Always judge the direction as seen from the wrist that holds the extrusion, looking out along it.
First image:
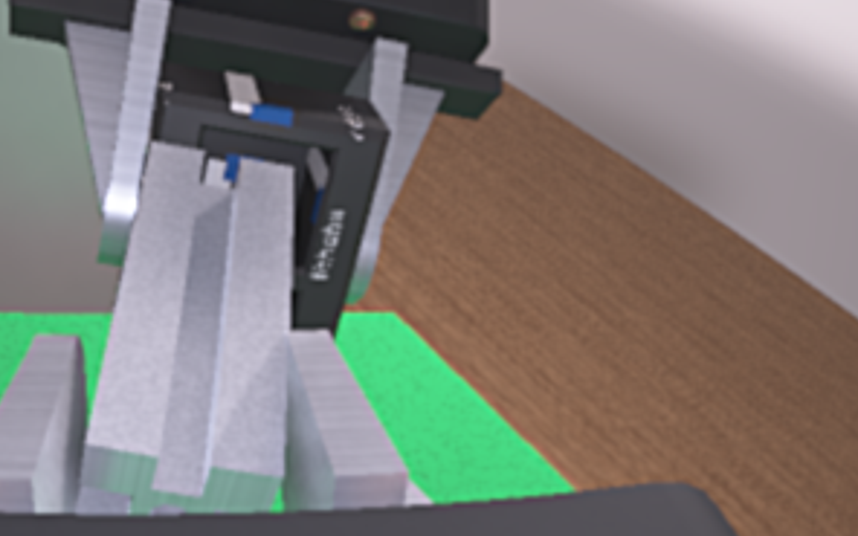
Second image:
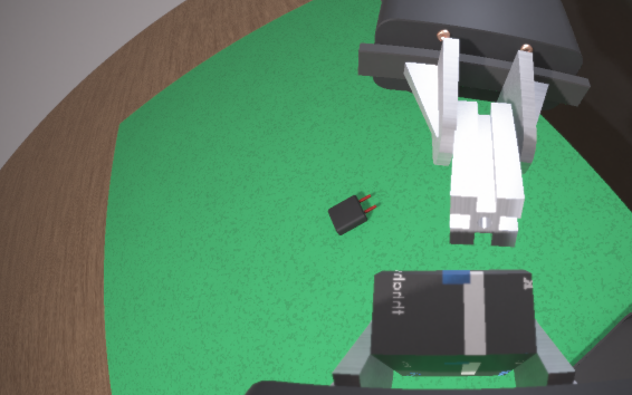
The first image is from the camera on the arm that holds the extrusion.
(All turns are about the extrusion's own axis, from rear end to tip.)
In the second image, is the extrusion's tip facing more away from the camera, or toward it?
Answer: toward

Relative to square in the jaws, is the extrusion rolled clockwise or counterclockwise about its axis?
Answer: clockwise
